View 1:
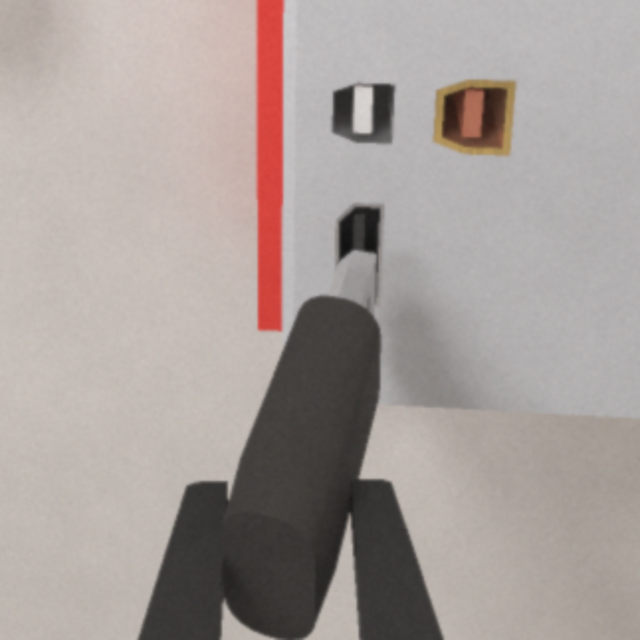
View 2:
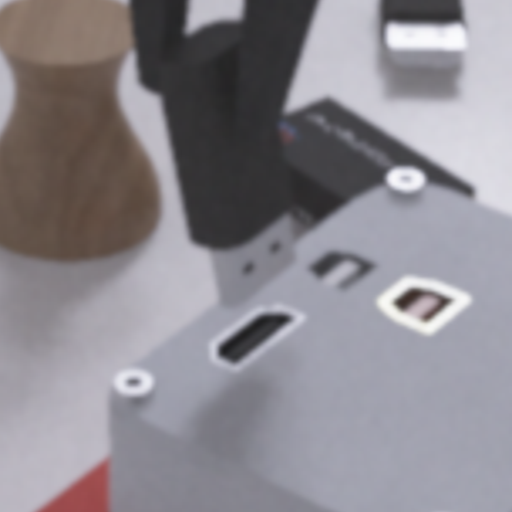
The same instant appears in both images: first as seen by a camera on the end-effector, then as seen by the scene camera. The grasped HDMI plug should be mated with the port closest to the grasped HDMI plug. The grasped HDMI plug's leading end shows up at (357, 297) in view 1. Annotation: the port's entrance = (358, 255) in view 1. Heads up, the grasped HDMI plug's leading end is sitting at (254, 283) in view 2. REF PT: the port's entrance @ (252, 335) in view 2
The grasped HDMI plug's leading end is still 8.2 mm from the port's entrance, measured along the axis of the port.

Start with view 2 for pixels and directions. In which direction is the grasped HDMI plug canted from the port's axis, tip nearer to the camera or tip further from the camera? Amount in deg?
Nearer, 6.6°

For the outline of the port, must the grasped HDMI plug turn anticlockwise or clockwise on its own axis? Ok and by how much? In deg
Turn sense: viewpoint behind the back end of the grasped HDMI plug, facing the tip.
Clockwise, 0.7°

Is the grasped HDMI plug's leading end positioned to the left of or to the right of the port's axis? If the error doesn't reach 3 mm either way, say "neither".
neither

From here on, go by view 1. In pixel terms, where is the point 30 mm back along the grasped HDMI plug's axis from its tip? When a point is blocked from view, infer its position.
(284, 525)

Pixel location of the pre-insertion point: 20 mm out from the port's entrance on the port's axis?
(359, 375)

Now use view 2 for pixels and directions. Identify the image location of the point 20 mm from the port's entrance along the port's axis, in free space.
(256, 210)

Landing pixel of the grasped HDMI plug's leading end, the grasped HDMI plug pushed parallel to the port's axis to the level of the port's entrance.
(252, 333)

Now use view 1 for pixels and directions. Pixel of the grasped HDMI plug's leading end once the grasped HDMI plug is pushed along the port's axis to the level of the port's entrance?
(356, 253)

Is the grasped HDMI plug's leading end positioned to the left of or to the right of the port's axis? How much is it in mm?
Left, 0.2 mm
